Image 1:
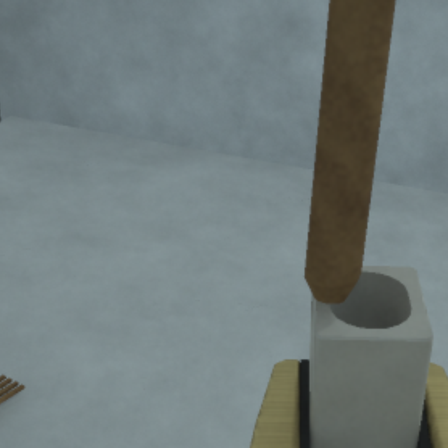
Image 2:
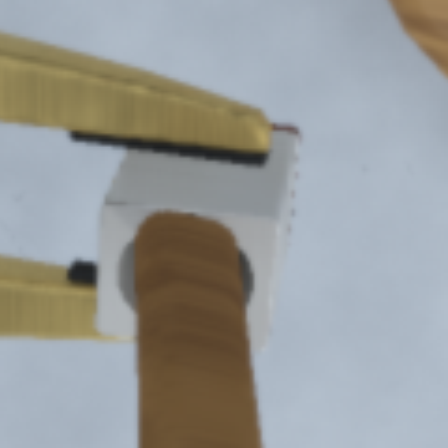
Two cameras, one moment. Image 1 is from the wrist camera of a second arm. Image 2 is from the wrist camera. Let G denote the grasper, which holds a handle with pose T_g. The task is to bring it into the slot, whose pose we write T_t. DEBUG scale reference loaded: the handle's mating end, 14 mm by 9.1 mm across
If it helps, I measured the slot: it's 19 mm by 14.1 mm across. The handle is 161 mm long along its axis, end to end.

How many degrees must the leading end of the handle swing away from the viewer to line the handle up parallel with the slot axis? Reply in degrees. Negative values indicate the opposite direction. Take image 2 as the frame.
+1.1
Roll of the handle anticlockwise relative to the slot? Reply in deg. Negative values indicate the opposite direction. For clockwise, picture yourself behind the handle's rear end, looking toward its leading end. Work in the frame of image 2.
-12.6
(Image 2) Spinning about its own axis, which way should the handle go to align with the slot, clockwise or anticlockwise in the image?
It should go anticlockwise.
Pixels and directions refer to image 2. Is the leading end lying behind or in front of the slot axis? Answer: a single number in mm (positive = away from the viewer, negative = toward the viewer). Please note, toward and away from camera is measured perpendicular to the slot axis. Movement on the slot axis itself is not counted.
-6.5
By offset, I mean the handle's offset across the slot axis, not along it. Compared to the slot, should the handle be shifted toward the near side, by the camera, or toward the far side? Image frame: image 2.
Toward the far side, 6.5 mm.
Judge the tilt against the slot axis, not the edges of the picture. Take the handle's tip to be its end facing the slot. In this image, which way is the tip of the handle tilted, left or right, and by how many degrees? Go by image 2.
Left, 9.8 degrees
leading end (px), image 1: (331, 294)
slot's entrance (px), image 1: (369, 298)
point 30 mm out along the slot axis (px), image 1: (384, 129)
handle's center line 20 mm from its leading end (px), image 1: (343, 180)
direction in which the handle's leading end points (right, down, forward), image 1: [-0.09, 0.90, 0.43]
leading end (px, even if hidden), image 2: (185, 233)
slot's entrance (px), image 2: (185, 279)
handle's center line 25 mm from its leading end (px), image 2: (191, 321)
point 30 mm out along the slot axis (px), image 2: (154, 373)
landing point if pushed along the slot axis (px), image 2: (185, 231)
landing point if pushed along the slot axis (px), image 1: (330, 298)
